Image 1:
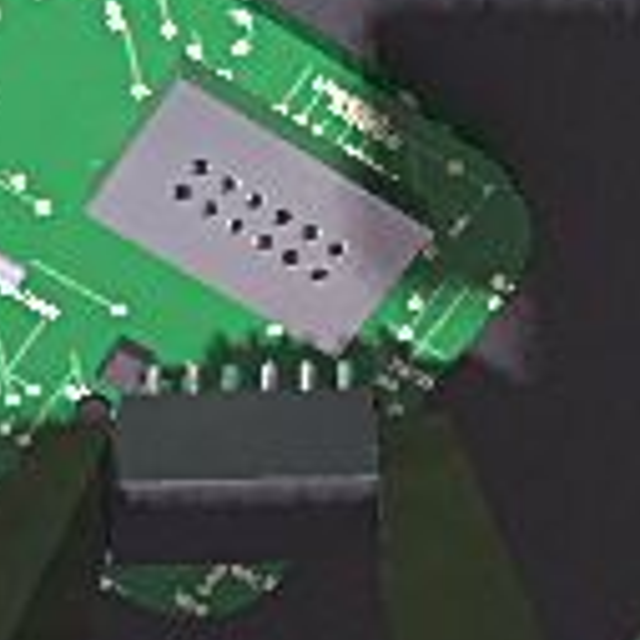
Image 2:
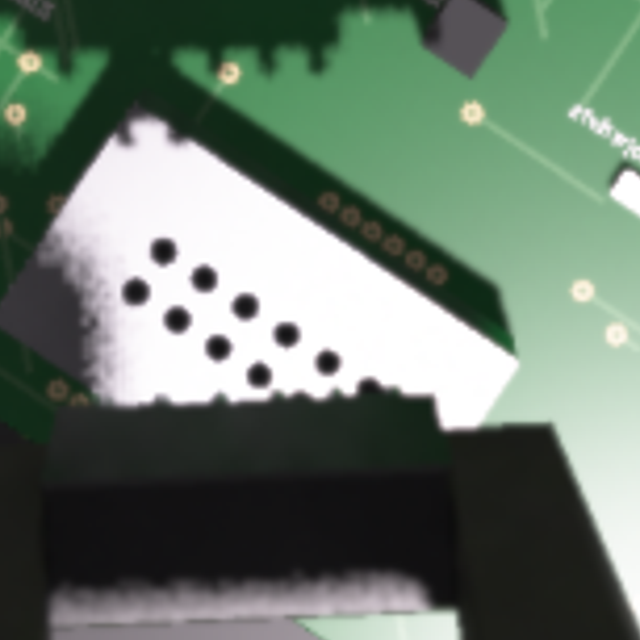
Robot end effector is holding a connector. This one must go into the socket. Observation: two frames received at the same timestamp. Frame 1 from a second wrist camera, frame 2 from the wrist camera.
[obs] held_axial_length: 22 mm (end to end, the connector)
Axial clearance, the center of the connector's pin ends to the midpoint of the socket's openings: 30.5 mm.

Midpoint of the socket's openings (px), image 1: [260, 222]
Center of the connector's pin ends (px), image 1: [251, 387]
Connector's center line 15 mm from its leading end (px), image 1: [245, 476]
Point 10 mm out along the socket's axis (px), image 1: [262, 265]
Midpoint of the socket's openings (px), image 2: [252, 341]
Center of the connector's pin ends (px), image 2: [250, 428]
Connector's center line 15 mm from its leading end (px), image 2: [250, 506]
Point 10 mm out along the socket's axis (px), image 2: [245, 376]
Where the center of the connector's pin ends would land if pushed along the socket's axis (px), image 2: [270, 315]
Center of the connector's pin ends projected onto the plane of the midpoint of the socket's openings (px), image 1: [248, 238]

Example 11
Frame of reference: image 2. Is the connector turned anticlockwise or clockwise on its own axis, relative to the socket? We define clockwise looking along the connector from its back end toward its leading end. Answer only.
Anticlockwise

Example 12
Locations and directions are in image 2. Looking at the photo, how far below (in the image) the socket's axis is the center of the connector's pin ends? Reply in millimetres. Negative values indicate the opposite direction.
-1.9

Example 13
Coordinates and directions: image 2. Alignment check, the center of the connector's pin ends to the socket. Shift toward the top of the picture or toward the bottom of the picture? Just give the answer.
Down

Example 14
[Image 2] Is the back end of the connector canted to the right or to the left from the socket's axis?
Right

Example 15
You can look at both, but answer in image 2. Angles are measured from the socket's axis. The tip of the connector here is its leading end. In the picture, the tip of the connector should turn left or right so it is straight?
right
